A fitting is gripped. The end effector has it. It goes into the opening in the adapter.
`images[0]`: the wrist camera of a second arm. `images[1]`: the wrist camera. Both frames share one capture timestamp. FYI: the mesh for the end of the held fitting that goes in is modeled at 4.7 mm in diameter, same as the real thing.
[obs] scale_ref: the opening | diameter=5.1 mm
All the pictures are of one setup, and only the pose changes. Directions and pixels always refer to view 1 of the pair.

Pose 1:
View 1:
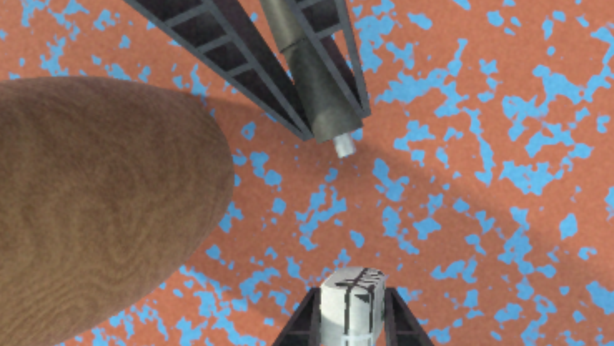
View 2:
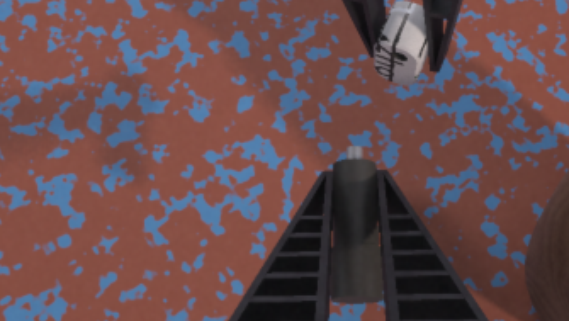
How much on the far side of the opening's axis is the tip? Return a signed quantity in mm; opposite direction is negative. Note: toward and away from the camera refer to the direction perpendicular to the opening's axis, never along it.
-6
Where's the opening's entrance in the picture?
[344, 284]
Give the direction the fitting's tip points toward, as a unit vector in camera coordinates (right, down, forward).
[0.35, 0.93, 0.12]

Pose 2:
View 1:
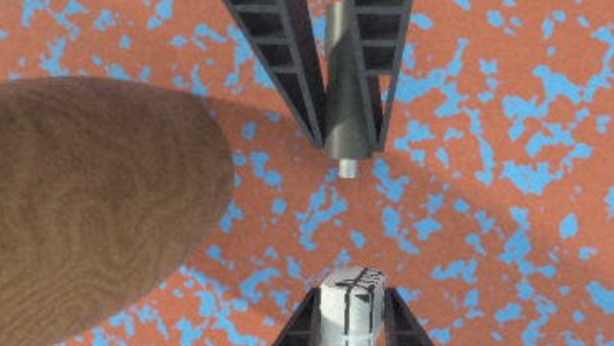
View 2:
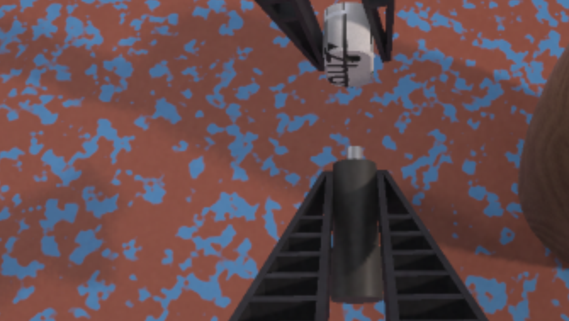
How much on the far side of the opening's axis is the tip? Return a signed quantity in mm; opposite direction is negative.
0
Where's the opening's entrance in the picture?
[344, 284]
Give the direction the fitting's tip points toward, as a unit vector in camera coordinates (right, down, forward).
[-0.04, 0.98, 0.19]
